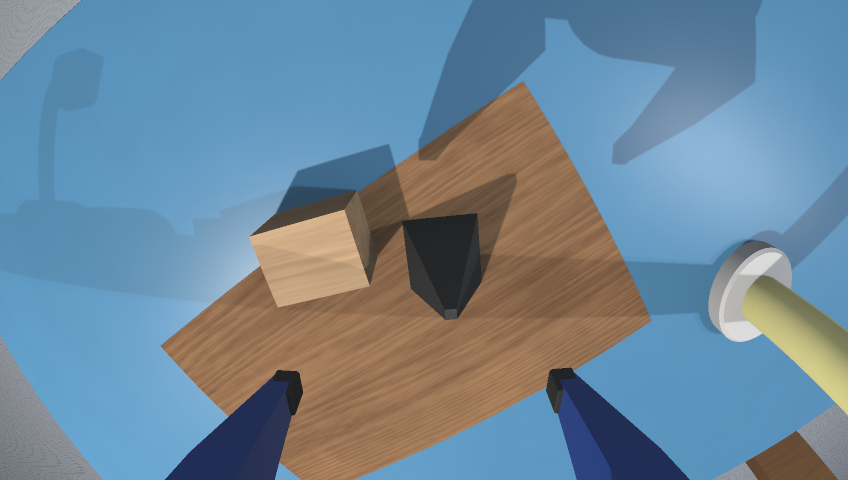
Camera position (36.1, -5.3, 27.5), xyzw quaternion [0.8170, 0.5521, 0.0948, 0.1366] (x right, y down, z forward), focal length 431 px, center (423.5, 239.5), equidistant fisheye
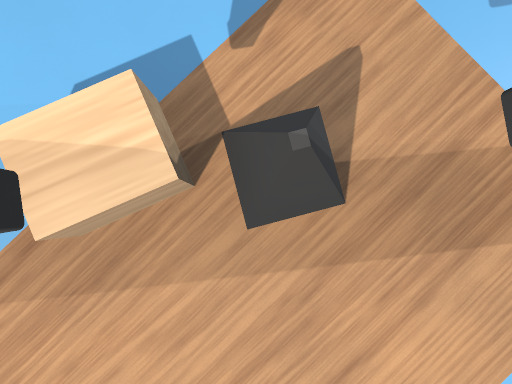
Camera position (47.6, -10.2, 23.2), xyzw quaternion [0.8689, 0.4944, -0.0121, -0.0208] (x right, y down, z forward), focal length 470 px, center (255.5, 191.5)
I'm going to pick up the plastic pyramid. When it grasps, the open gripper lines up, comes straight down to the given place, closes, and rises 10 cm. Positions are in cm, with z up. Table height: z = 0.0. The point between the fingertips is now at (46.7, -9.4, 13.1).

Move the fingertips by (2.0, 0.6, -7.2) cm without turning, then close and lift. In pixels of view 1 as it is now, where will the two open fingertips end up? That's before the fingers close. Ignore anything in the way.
(356, 329) and (534, 326)

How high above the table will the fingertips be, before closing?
5.9 cm

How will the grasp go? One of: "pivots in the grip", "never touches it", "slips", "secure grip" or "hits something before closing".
never touches it
